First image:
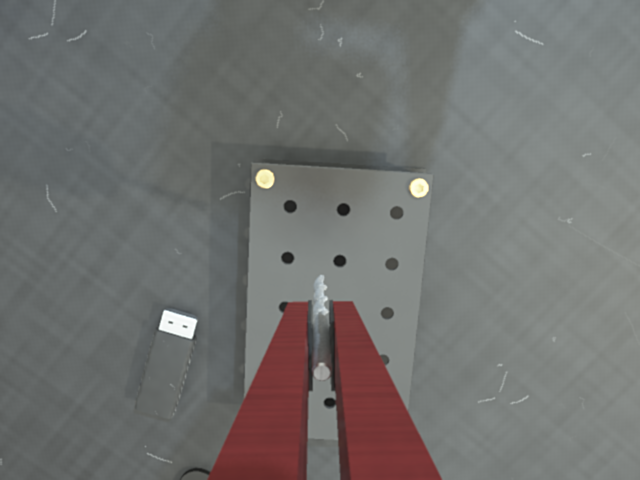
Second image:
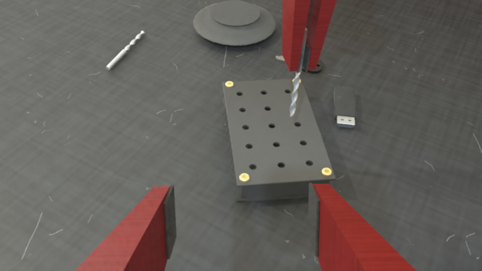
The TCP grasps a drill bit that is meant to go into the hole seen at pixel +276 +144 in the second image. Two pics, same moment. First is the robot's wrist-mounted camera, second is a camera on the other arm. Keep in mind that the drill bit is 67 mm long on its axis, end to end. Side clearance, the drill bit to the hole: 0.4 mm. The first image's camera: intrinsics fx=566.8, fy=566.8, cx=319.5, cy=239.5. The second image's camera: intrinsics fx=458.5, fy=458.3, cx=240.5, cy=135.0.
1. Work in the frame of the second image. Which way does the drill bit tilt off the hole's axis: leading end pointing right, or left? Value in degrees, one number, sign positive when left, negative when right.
0
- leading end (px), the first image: (320, 280)
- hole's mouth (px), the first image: (339, 261)
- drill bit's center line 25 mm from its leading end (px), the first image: (320, 306)
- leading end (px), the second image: (291, 114)
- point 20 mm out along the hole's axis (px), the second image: (278, 124)
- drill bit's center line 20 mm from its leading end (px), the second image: (294, 92)
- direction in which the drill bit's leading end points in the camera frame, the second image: [-0.03, 0.72, 0.70]
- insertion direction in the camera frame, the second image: [-0.03, 0.72, 0.70]
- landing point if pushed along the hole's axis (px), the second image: (287, 144)
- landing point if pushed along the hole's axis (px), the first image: (319, 257)
